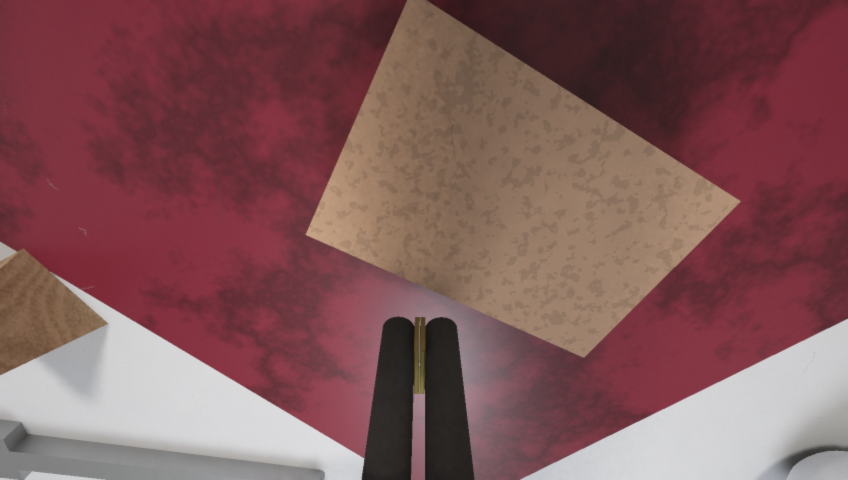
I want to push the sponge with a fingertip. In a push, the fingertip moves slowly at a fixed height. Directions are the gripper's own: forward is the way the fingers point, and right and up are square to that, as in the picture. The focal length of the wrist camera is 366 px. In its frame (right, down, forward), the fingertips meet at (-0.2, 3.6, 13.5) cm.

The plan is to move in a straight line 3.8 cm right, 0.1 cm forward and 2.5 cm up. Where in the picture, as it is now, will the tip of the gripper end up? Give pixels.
(532, 283)

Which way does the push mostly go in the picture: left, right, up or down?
right

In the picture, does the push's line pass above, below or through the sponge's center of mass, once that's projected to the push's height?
Below it

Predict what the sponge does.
It slides, and turns counterclockwise by about 25° (seen from above).
